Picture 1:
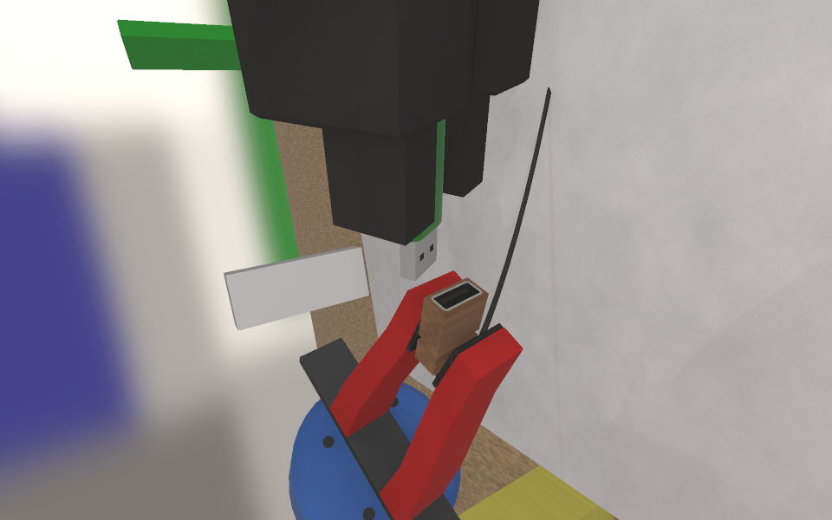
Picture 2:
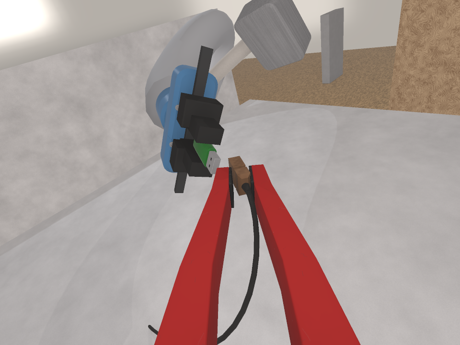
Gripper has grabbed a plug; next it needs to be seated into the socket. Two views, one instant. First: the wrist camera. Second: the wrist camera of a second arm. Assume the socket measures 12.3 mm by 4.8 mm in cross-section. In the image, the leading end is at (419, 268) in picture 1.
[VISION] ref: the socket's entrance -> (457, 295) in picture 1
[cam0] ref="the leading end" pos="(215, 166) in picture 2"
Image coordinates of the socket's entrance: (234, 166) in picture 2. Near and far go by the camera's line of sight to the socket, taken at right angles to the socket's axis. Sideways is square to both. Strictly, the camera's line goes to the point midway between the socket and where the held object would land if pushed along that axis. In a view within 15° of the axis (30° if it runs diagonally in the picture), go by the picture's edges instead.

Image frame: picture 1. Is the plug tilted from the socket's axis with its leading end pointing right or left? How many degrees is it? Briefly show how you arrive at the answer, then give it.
Leading end at (419, 268)
10 mm back along its center line: (419, 235)
If it were straight, that would be at (423, 237)
The difference has a component of 4.5 px left
At about 3.92 px/mm, that's 4.5 / 3.92 = 1.1 mm
Its tail end leans asin(1.1 / 10) = 6° that way, so its leading end points right
Answer: right, 6°
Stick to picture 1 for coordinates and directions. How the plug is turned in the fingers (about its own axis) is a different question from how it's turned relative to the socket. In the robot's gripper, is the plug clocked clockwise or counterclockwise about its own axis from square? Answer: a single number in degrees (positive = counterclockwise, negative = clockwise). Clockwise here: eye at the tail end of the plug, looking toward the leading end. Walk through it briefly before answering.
Across its leading end, its midline runs from (411, 266) to (426, 270)
Square in the fingers, that would run from (411, 266) to (426, 270)
So it's rolled about 0°
Answer: 0
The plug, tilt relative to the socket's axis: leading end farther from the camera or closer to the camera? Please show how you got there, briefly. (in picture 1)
If it were straight, the plug would be seen about 54° from end-on
It's seen about 57° from end-on
Its tail end leans 57 - 54 = 3° farther from the camera, so its leading end points closer to the camera
Answer: closer
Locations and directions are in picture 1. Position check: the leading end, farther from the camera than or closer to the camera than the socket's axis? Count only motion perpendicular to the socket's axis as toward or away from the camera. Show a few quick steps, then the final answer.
Picture 1: leading end at (419, 268), socket at (457, 295)
Picture 2: leading end at (215, 166), socket at (234, 166)
Let g be the gap along the axis, d the offset away from picture 1's camera, and s the offset to the right in picture 1
s ≈ -11.0 mm
In picture 1 it looks 4.8 mm out along the axis: 0.78 g + 0.63 d + 0.04 s = 4.8
In picture 2 it looks -11.0 mm across the axis (right is positive): -0.89 d + 0.46 s = -11.0
Solving: g = 1.3 mm, d = 6.7 mm
Answer: farther
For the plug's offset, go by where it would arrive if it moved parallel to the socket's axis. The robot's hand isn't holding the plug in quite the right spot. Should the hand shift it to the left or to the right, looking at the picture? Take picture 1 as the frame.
It should shift it to the right.
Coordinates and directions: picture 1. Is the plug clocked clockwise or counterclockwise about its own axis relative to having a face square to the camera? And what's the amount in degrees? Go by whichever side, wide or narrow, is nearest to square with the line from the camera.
clockwise, 29°
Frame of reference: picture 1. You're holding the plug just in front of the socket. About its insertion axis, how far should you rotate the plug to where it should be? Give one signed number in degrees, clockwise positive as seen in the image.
+21°
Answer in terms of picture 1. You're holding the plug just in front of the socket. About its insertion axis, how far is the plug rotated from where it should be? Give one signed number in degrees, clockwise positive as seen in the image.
-21°
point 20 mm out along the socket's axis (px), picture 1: (471, 228)
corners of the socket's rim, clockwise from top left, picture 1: (432, 298), (467, 282), (480, 292), (445, 309)
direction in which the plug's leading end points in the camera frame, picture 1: [0.00, 0.85, 0.52]
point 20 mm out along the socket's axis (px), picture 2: (227, 154)
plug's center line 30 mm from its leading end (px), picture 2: (203, 147)
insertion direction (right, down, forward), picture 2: [0.25, 0.50, -0.83]
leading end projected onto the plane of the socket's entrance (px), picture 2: (216, 167)
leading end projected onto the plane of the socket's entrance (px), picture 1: (418, 272)
